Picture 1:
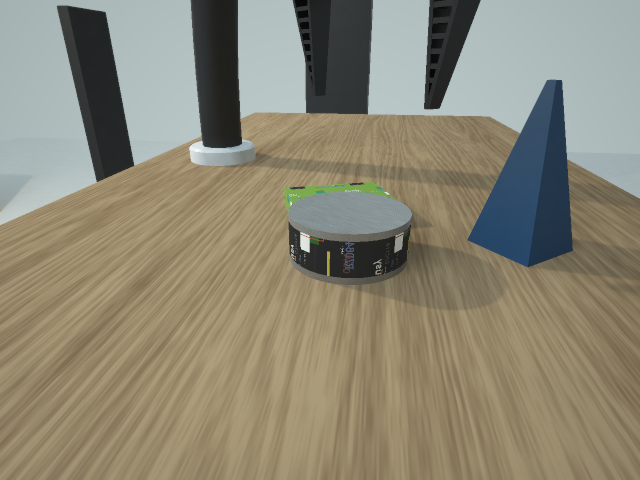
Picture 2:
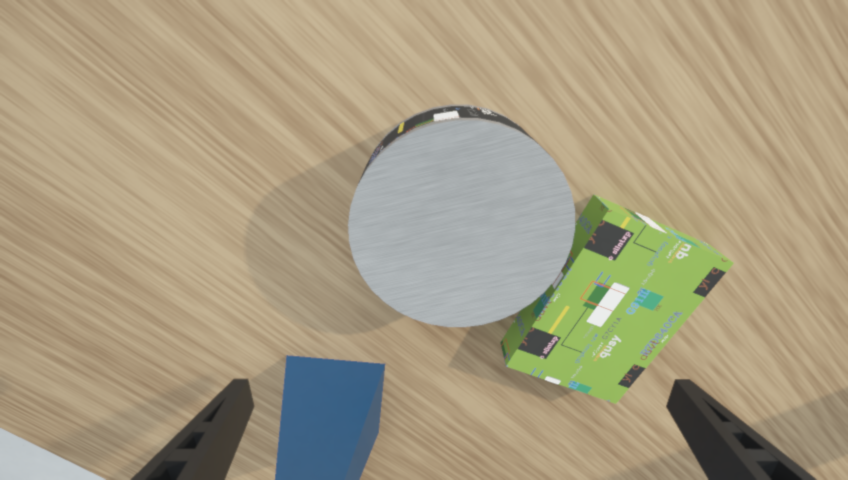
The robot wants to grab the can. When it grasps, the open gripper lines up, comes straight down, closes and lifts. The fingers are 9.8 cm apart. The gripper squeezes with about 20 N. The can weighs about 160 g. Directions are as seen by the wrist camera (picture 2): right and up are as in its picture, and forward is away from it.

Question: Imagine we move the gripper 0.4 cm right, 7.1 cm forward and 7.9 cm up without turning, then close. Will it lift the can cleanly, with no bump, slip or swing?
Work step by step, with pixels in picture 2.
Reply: Open fingertips: [333, 130] and [579, 131]
Their height above the table: 0.8 cm
Way in: clear.
The fingers overlap it by 2.7 cm from their tips.
They meet a corner or a slope.
That's too steep for friction to hold.
Answer: No

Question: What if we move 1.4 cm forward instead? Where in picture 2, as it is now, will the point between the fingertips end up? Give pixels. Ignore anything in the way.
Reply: [456, 373]

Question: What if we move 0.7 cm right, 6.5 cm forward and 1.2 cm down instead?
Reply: [466, 365]

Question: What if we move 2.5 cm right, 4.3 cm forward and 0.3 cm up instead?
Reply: [526, 339]

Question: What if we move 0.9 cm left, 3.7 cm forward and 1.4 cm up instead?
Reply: [421, 308]

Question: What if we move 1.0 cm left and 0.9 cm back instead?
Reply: [416, 408]

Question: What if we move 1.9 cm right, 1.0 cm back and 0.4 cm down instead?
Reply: [554, 431]

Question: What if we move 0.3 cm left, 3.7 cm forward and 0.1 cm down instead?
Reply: [440, 355]
